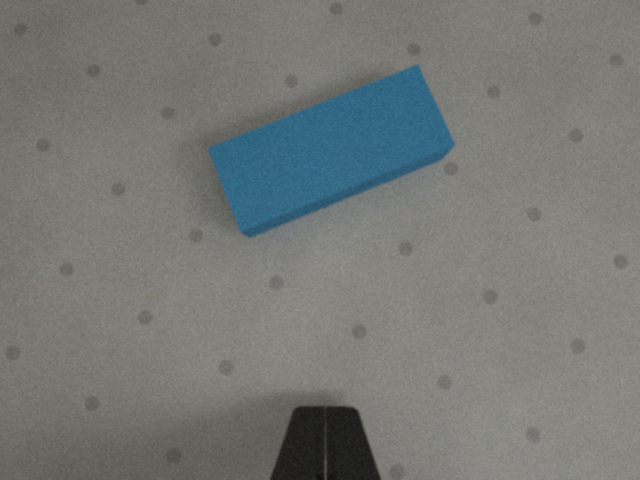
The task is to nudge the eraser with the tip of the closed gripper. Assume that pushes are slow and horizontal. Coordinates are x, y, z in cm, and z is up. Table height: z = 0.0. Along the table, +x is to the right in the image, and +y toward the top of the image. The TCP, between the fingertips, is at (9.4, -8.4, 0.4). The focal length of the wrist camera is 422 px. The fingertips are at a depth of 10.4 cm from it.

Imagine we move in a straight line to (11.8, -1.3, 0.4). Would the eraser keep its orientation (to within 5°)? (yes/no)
no
